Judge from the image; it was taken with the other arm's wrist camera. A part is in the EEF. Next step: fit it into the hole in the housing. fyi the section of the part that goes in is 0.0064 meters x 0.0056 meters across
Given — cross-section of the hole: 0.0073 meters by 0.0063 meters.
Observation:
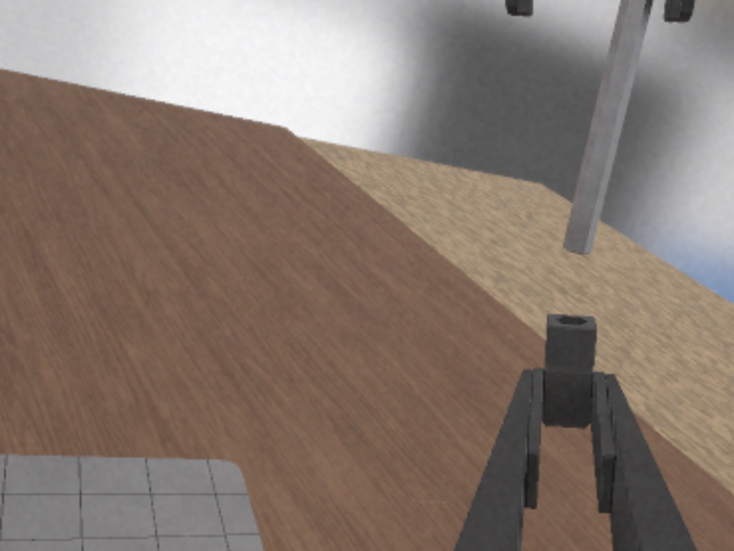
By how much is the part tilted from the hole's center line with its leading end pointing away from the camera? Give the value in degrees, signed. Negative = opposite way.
0

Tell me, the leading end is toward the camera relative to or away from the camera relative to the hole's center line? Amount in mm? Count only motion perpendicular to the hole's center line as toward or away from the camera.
away, 4 mm

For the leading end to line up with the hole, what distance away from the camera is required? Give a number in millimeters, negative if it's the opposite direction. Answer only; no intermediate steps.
-4

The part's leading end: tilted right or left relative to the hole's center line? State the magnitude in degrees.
left, 10°

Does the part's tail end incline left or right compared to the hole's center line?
right

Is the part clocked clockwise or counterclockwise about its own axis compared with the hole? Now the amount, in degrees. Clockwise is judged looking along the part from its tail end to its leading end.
Hard to tell from this view: somewhere between 30° clockwise and 2° counterclockwise. I'd look again from closer, or from another side.
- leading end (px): (576, 251)
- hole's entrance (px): (571, 320)
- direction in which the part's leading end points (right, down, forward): [-0.21, 0.93, 0.29]
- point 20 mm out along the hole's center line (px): (577, 231)
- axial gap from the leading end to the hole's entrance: 15 mm
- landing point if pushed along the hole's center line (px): (572, 316)
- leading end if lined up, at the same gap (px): (575, 254)
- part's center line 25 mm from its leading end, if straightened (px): (583, 135)
